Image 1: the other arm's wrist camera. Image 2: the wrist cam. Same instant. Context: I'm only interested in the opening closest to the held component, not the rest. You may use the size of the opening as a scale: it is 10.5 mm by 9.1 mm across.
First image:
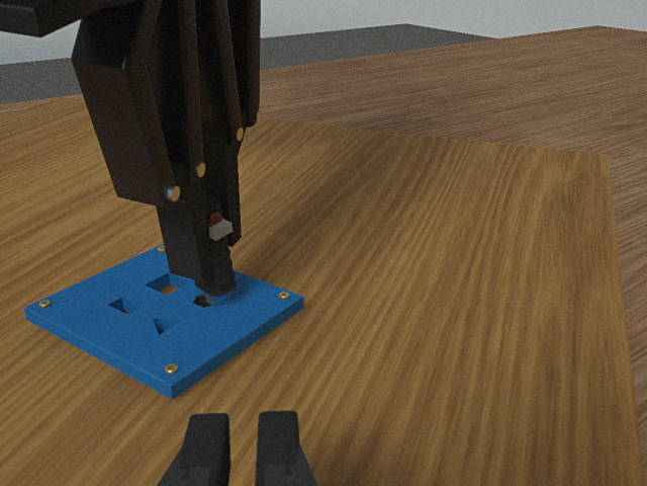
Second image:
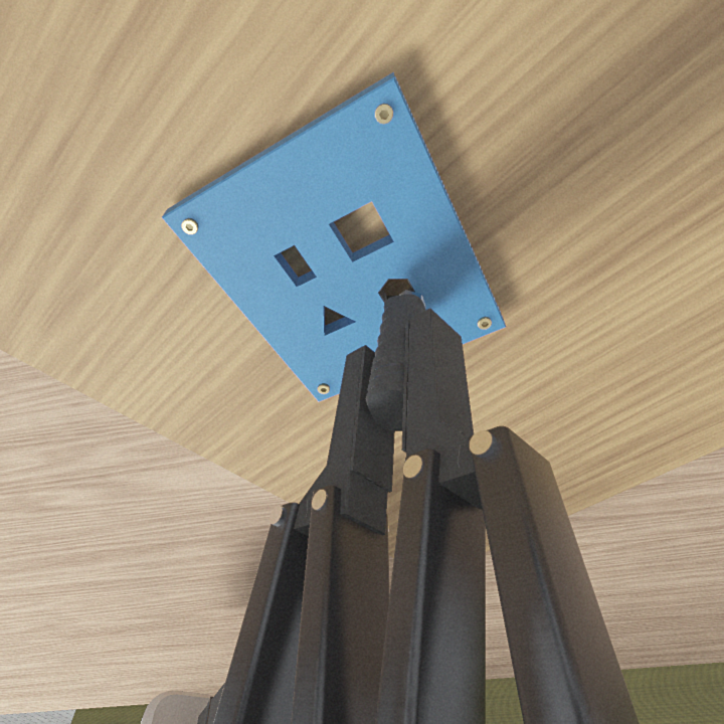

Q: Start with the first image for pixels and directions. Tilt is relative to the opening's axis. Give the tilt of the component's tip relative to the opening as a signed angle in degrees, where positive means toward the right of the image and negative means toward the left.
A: +7°

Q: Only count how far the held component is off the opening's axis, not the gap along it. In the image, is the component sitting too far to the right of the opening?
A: Yes

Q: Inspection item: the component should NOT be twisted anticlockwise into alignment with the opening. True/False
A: False

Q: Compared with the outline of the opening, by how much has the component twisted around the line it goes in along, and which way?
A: Clockwise, 9°.

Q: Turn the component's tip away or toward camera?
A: toward

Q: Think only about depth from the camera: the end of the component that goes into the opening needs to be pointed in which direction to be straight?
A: Toward the camera

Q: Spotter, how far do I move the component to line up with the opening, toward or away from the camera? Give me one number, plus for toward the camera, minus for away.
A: -1.6 mm

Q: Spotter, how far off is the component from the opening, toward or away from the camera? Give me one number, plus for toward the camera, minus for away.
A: +1.6 mm
